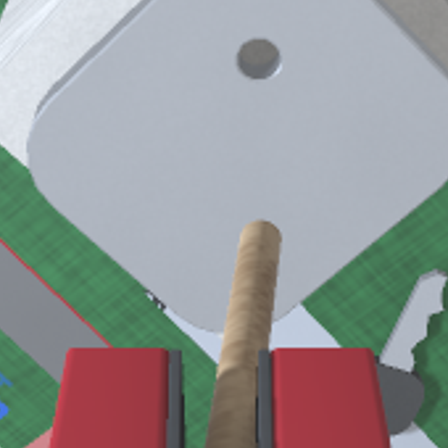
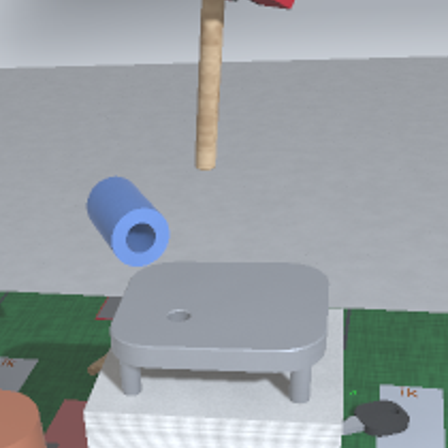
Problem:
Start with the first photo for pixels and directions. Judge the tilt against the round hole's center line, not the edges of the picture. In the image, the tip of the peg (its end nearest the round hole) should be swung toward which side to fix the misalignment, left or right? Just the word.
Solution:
left

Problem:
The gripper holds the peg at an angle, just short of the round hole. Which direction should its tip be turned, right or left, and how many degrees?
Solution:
Left, 5 degrees

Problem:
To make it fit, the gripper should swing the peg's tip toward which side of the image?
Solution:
Left

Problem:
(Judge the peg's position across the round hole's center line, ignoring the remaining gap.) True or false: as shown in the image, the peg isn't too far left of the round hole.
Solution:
False

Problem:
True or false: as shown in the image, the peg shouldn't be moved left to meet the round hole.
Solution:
True

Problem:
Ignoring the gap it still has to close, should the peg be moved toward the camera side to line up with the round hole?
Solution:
Yes
